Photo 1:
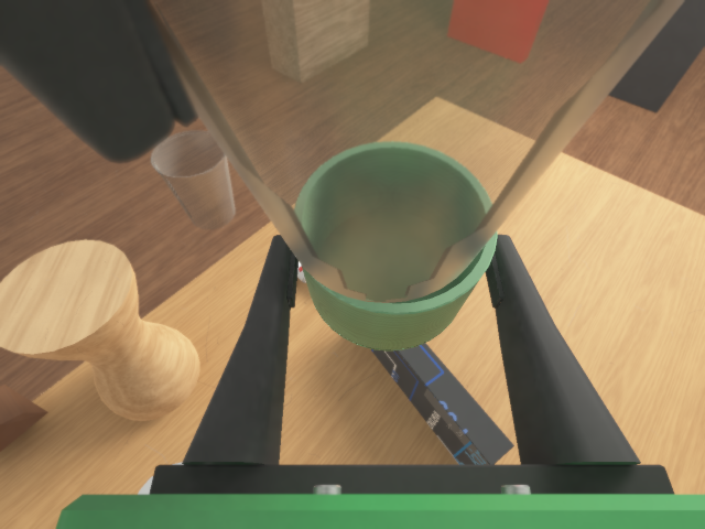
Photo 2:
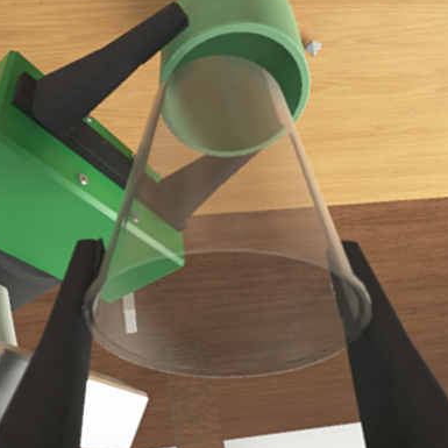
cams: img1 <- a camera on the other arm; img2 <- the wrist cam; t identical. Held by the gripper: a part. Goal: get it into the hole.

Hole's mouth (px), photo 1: [394, 217]
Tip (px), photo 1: [383, 209]
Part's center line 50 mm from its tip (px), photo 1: [389, 13]
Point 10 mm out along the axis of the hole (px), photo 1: [396, 196]
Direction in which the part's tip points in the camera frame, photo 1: [0.05, 0.44, 0.90]
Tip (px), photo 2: [216, 120]
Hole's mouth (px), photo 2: [232, 100]
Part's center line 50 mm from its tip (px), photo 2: [219, 219]
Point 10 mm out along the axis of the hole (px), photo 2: [234, 116]
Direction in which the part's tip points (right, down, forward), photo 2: [0.04, -0.83, 0.56]
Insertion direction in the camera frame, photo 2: [0.01, -0.84, 0.54]
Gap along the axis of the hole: 0.0122 m
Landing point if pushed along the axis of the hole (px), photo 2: [215, 100]
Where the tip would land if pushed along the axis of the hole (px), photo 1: [381, 234]
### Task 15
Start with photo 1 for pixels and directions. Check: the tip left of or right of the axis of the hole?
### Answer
Left
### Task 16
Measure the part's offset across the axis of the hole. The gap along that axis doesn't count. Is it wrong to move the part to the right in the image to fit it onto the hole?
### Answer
No
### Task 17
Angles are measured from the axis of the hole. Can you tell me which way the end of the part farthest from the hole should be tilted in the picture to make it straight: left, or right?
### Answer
Right
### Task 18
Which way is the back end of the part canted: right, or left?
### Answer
It's canted left.
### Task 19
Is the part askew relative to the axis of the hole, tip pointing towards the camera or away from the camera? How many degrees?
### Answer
Away, 0.7°
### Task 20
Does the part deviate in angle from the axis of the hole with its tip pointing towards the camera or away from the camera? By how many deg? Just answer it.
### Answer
Away, 0.7°
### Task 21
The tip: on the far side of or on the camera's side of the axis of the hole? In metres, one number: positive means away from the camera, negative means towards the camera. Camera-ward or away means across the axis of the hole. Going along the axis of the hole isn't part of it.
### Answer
-0.0062
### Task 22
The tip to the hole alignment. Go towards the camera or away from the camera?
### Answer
Away
